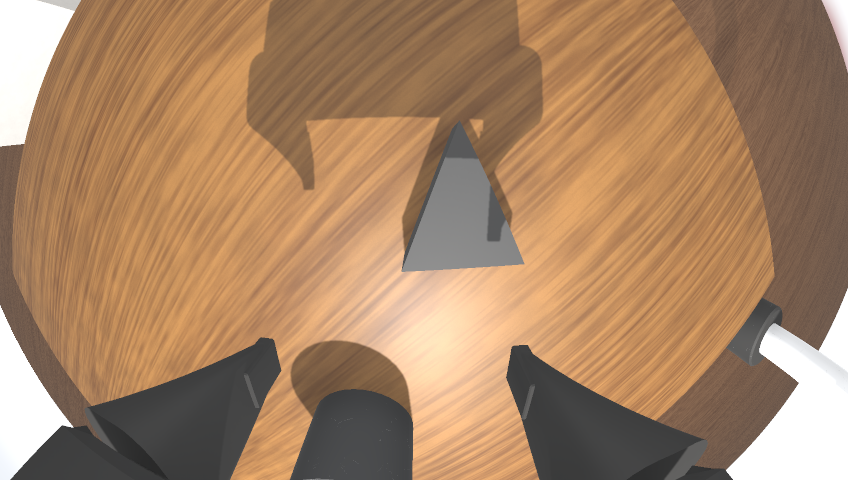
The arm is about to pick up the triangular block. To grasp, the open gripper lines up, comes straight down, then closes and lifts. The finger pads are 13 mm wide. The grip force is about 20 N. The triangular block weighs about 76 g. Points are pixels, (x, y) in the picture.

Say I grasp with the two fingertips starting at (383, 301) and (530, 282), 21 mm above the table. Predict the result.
The fingers miss it, and close on air.
